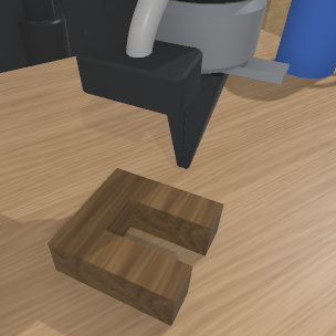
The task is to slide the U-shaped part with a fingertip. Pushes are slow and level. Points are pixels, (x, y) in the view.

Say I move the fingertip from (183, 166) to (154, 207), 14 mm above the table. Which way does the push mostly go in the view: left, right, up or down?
down

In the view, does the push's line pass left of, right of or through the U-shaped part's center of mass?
Through it

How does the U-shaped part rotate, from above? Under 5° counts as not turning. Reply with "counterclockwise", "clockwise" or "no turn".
no turn
